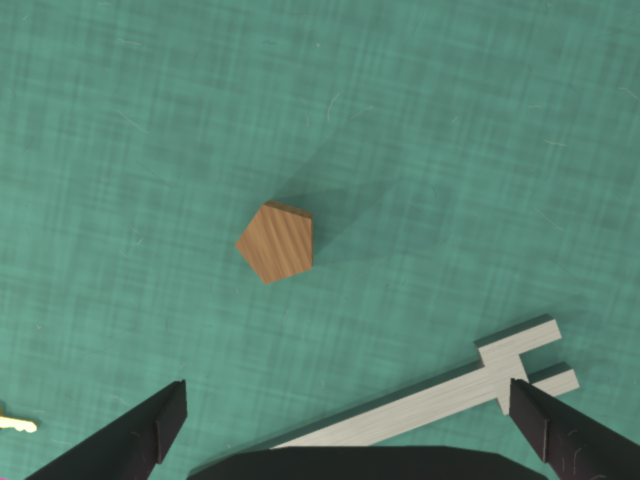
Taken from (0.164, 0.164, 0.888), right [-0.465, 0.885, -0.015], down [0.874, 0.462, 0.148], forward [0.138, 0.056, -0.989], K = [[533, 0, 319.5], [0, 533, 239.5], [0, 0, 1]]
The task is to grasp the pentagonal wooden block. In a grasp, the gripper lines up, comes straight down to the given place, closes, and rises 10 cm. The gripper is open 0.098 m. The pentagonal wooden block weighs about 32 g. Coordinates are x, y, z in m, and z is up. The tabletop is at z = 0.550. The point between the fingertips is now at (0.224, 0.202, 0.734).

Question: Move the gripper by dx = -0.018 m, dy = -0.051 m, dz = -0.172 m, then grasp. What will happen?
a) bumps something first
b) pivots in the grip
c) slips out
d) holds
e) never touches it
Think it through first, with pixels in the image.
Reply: Open fingertips: (198, 213) and (358, 211)
Their height above the table: 0.012 m
Way in: clear.
The fingers overlap it by 0.026 m from their tips.
Width at the pads: 0.035 m
Once gripped, the pads press on it about 20° from head-on.
Weight: about 32 g
Center of mass: (280, 239), 0.017 m horizontally from the middle of where it's gripped
The pads can hold that.
Answer: d

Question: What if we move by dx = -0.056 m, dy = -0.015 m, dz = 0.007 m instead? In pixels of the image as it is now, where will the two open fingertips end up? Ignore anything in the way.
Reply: (216, 217) and (574, 213)

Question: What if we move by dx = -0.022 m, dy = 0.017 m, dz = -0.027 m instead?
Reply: (279, 333) and (560, 331)
